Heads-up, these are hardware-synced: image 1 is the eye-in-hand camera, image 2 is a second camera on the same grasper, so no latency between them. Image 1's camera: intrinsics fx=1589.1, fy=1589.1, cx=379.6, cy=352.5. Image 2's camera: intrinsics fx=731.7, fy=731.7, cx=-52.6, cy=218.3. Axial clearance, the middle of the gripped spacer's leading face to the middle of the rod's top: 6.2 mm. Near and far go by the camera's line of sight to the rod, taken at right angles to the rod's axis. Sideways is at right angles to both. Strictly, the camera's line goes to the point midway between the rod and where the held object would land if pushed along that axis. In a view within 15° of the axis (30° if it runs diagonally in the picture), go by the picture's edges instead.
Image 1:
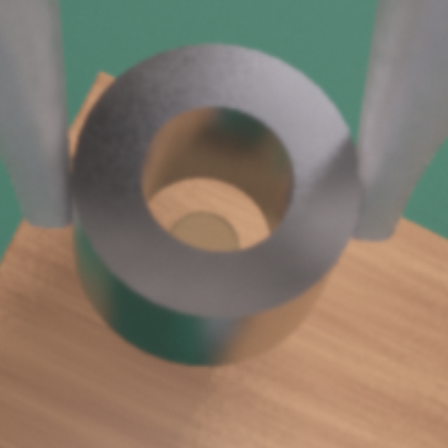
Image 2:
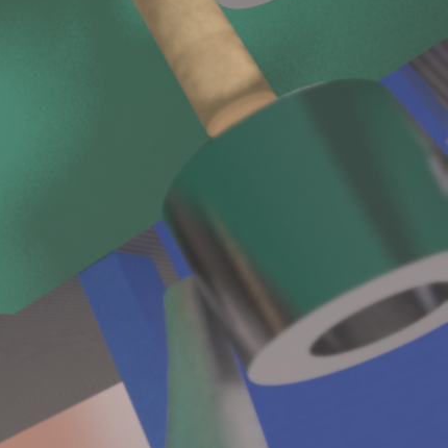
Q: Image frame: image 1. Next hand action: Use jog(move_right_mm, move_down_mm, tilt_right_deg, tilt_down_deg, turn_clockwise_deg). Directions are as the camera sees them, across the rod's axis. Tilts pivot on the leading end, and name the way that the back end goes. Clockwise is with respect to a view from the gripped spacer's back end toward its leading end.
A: jog(0.0, -0.9, -4, 6, 0)
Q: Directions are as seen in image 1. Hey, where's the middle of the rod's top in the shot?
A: [202, 246]
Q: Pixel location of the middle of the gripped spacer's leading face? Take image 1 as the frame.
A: [202, 243]
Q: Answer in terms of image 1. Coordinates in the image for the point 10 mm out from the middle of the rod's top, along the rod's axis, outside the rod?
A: [202, 225]
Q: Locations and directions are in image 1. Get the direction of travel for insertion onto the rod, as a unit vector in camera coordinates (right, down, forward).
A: [-0.11, 0.14, 0.98]
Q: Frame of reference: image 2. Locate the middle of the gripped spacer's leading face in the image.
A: [274, 166]
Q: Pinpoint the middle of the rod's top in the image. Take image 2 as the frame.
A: [243, 119]
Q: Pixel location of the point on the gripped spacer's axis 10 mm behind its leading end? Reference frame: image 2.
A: [325, 241]
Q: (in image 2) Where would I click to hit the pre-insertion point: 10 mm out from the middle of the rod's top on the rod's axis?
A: [288, 194]
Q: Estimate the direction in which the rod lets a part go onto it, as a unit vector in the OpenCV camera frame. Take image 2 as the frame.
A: [-0.29, -0.85, 0.44]
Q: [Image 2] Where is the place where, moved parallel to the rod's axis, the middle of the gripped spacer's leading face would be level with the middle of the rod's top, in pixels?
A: [247, 121]
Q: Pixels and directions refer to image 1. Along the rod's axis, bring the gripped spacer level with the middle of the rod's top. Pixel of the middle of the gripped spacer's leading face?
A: [202, 255]
